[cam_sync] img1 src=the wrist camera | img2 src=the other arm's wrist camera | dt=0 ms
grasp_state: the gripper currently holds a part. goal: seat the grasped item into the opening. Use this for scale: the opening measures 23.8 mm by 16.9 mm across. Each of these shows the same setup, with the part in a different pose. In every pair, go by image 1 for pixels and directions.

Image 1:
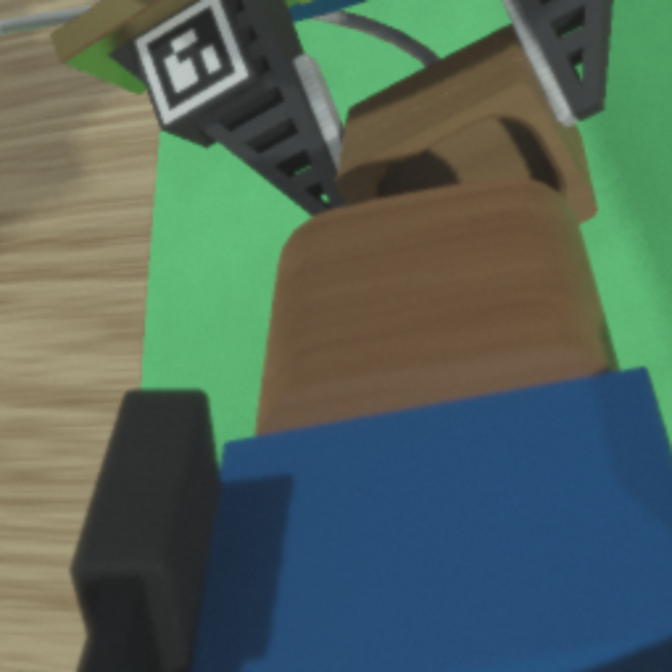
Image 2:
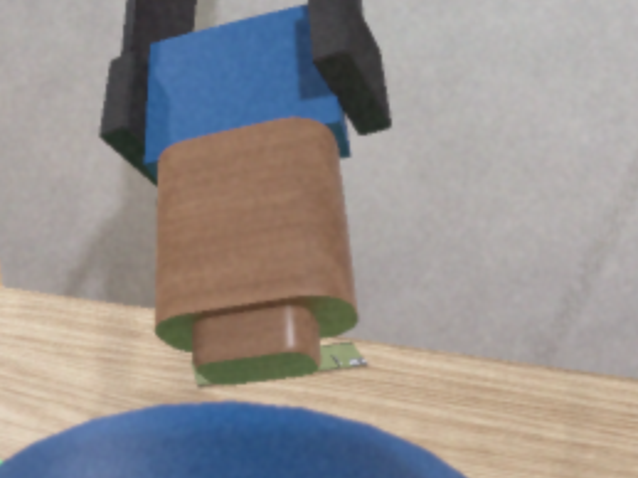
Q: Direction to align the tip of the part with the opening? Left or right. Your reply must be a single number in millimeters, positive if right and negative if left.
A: 5.0
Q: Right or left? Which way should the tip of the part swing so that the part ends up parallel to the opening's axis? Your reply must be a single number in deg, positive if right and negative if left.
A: 2.1
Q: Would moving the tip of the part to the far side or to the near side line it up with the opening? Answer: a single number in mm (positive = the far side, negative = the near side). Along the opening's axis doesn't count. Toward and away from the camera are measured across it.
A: -0.5

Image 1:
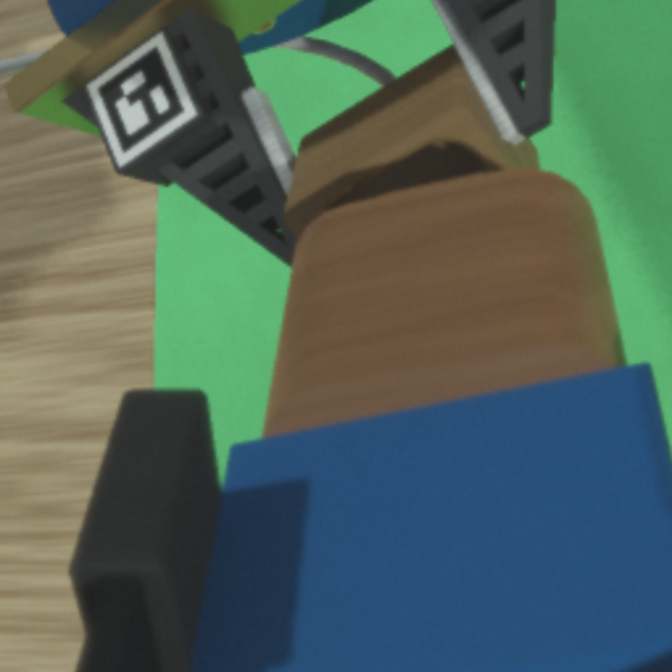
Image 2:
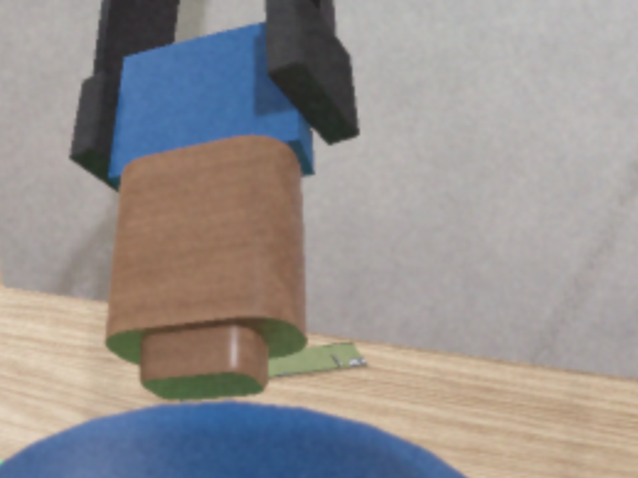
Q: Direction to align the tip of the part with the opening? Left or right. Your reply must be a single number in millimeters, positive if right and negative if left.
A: -4.1
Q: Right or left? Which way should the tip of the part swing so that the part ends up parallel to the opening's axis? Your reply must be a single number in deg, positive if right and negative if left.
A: 0.0
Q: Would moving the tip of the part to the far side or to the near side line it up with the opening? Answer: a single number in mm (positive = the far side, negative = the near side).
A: 3.1
